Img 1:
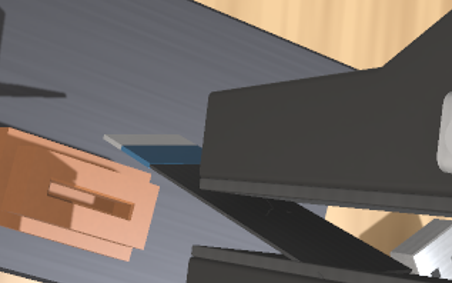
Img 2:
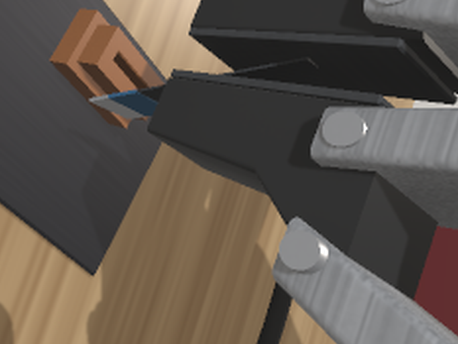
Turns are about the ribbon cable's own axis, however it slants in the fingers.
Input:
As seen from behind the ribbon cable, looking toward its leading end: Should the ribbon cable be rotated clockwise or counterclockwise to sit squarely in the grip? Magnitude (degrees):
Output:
8° clockwise
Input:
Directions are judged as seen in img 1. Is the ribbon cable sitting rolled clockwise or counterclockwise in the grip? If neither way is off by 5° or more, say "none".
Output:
counterclockwise
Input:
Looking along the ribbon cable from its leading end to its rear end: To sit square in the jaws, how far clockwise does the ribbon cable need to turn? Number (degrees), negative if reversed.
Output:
-8
